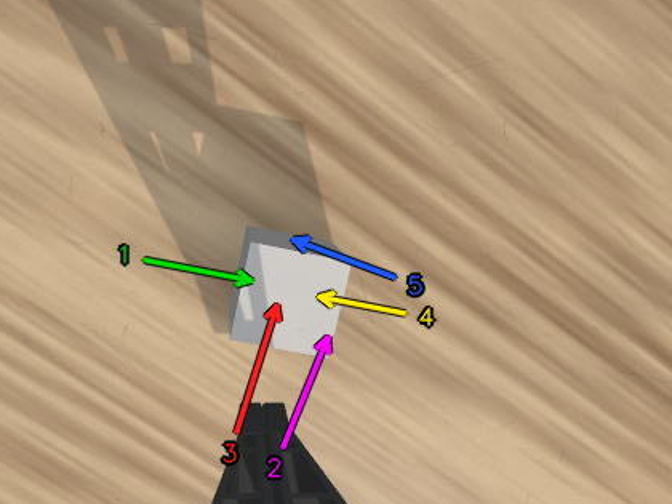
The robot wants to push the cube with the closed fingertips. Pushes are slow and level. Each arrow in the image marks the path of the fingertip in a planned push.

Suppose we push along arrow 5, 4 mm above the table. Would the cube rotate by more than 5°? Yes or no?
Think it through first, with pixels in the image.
The push goes from (394, 277) to (294, 239).
In the image, it goes mostly left.
The center of mass is at (285, 288). Projected to the push's height, it's at (282, 280).
The push's line passes above the center of mass.
Pushing left, above the center of mass, turns it counterclockwise.
Answer: Yes
